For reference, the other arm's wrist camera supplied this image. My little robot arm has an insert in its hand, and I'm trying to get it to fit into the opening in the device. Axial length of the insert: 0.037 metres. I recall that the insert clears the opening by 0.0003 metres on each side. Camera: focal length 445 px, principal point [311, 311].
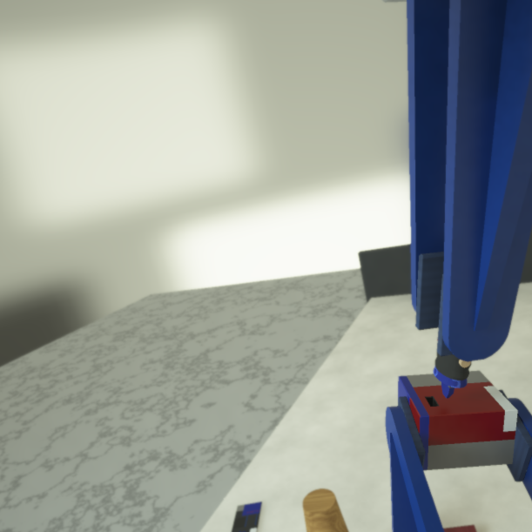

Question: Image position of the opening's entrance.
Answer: [431, 401]
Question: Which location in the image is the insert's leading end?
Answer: [445, 396]
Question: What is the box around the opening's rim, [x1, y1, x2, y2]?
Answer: [425, 396, 438, 406]
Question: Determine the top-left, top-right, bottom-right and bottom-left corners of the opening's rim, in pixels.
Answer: [425, 397], [432, 396], [438, 405], [431, 406]
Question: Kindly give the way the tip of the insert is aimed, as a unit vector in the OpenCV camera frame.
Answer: [-0.06, 0.92, 0.38]
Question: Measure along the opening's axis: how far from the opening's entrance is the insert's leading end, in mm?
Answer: 2.1 mm
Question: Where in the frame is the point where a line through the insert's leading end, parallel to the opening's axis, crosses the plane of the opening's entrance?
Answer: [445, 403]
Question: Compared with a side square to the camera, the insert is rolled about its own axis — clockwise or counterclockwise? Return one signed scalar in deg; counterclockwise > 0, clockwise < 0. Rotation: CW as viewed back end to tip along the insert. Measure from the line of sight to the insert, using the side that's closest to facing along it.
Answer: 31
